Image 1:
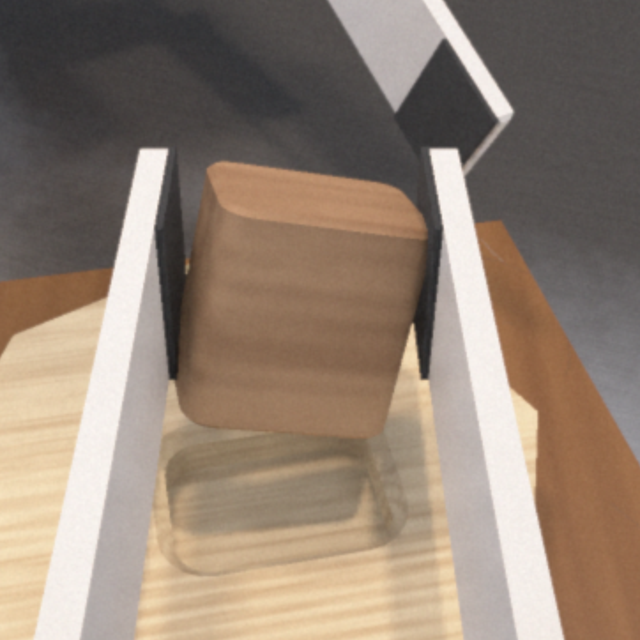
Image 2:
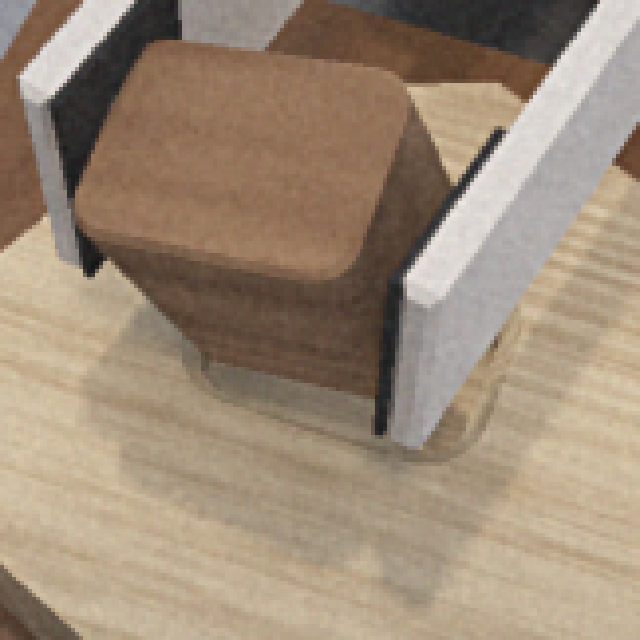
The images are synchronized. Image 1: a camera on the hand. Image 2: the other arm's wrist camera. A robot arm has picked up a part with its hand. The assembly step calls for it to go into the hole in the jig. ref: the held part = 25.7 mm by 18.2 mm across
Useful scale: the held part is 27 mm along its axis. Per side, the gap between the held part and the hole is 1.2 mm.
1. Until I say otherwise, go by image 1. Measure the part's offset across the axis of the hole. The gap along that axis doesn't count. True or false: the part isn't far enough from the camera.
False
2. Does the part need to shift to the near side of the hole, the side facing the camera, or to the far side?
near
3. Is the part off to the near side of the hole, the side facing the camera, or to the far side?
far
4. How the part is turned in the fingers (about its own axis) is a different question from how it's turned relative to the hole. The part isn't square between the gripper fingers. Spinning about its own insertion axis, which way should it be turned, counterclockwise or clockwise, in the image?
clockwise
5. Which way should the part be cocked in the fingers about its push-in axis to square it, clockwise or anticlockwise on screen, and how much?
clockwise, 12°
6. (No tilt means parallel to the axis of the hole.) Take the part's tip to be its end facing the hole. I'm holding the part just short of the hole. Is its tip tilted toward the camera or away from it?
Toward the camera.
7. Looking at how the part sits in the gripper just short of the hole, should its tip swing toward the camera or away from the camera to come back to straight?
Its tip should swing 18° away from the camera.
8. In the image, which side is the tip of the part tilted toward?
Left
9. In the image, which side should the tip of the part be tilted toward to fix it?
Right
